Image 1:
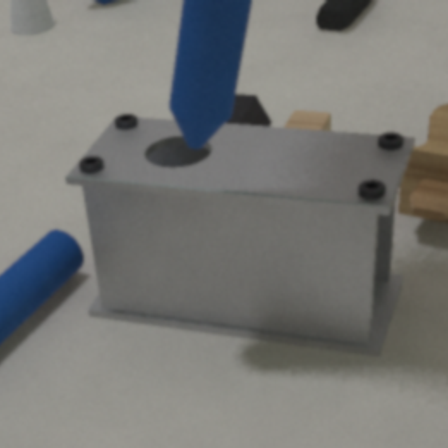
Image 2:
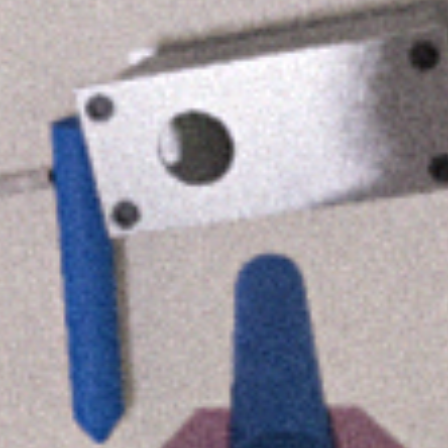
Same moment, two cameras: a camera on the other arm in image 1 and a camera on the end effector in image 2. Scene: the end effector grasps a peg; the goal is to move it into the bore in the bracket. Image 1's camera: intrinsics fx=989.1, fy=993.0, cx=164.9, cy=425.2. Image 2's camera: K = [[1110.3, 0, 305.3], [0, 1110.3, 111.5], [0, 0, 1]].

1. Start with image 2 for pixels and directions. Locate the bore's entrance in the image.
[196, 148]
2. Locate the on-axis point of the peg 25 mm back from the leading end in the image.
[271, 312]
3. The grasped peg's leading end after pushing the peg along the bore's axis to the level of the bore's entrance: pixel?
[281, 247]
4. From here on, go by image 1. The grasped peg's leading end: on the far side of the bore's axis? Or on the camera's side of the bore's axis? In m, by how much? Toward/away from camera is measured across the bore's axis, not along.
0.030 m to the camera's side
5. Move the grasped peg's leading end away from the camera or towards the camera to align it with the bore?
Away
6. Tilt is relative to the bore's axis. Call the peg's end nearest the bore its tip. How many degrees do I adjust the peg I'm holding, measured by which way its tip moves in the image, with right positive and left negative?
12°
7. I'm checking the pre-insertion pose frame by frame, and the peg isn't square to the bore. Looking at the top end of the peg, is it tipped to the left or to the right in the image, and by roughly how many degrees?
To the right, about 12°
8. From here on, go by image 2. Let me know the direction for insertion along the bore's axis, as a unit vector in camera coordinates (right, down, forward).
[0.14, -0.24, 0.96]
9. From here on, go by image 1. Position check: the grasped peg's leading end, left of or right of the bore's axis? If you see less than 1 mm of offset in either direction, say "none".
Right
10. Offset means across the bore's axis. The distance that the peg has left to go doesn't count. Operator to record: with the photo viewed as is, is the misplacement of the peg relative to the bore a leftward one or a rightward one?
Rightward
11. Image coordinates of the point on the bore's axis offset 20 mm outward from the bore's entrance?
[171, 78]
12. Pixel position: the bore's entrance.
[178, 151]
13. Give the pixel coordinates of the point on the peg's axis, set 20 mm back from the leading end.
[207, 62]
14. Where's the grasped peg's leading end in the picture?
[194, 145]
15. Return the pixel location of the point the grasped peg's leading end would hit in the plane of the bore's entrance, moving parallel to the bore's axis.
[199, 205]
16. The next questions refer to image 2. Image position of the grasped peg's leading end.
[269, 274]
